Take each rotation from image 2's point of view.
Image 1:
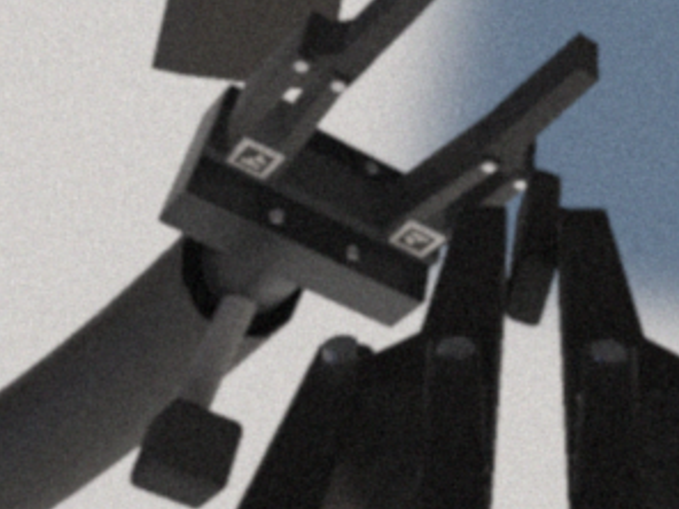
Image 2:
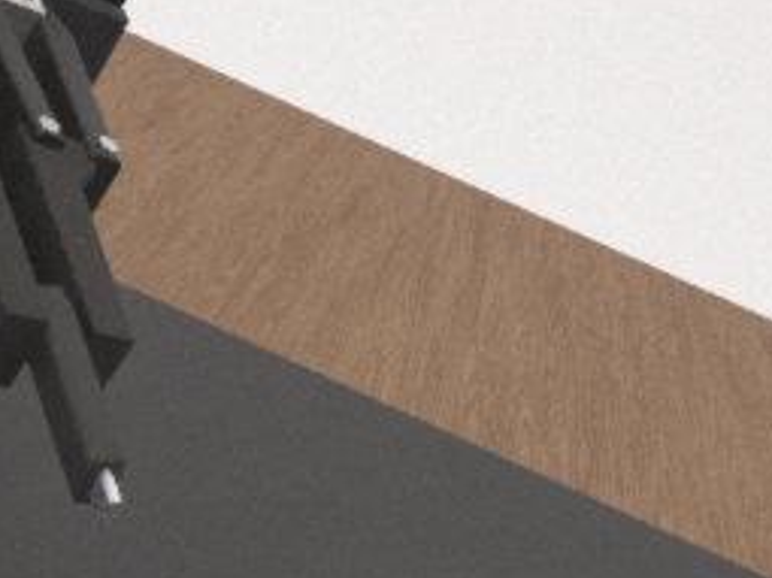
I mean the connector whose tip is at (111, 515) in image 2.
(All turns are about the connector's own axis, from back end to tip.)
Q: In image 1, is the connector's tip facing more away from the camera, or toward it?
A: away
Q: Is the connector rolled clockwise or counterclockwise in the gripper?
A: counterclockwise
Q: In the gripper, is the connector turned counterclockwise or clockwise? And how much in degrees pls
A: counterclockwise, 16.2°
